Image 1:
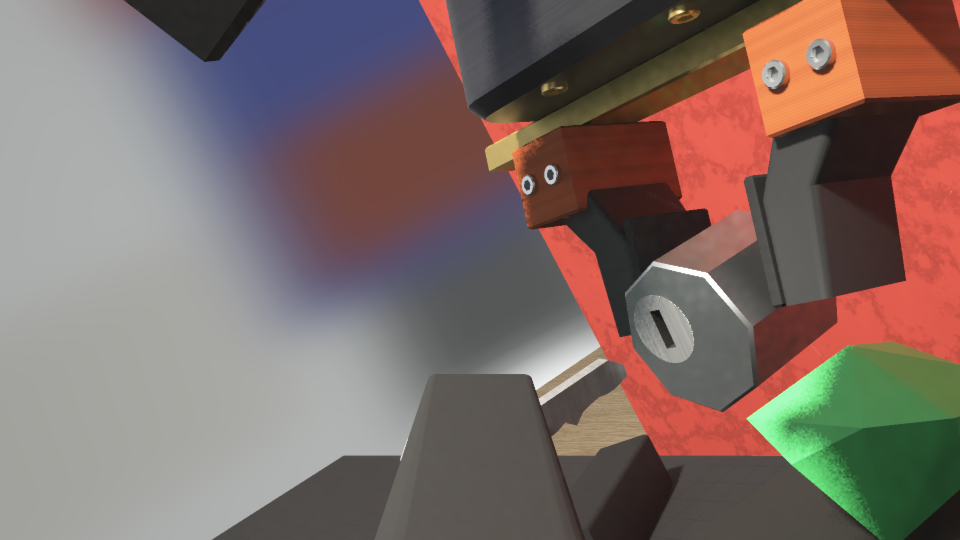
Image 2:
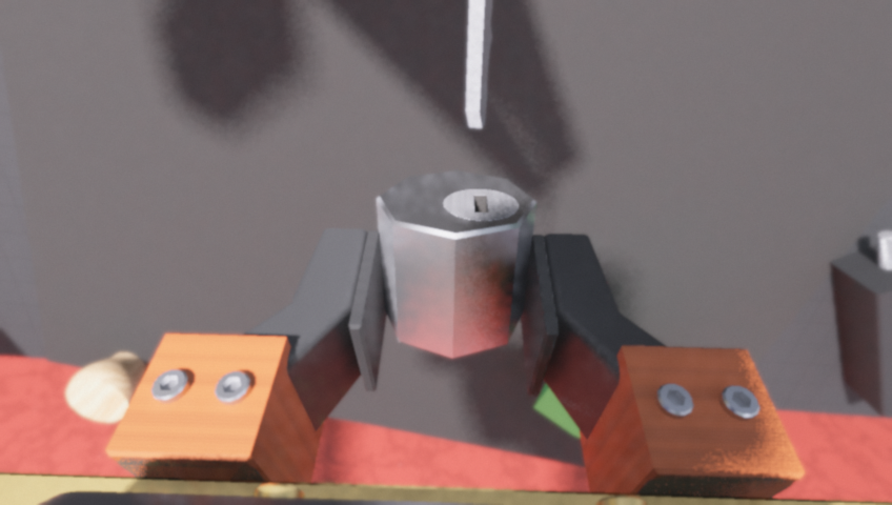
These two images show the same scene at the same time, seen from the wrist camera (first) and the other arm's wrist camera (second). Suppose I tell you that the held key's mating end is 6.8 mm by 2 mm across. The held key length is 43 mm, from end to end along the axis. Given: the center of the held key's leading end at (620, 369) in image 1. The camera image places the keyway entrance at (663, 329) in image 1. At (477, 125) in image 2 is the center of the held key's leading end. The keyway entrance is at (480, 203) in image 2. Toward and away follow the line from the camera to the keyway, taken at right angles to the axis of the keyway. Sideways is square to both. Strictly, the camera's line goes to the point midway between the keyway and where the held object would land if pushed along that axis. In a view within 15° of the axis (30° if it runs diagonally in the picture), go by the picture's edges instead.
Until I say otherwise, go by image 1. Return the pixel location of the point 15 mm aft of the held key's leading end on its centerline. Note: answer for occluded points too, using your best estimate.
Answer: (556, 414)

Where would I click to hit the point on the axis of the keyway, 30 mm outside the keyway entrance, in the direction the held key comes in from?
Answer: (539, 413)

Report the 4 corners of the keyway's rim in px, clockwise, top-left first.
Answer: (649, 311), (659, 309), (676, 347), (667, 348)

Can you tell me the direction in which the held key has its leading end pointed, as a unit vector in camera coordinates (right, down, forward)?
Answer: [0.74, -0.40, 0.55]

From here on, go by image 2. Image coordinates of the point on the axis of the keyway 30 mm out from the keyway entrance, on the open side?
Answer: (491, 4)

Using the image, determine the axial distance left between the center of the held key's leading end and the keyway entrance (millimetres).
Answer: 12.9 mm

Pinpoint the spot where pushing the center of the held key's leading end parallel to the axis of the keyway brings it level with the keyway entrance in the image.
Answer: (473, 200)

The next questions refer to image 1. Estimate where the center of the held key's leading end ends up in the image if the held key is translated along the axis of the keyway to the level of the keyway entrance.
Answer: (671, 334)

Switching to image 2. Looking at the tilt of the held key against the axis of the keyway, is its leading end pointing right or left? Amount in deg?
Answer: 0°

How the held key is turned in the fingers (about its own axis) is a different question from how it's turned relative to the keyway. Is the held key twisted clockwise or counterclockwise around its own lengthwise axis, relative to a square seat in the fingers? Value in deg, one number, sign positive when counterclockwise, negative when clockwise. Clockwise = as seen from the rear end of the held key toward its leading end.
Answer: +25

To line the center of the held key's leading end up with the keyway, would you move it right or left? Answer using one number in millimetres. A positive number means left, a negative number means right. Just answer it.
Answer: -1.3

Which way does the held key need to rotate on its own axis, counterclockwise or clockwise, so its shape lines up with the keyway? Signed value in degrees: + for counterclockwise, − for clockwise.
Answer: +15

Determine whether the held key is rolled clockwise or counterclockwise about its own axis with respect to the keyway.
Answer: clockwise

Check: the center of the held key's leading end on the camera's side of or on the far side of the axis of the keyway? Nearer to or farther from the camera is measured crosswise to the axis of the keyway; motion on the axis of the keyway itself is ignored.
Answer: far side
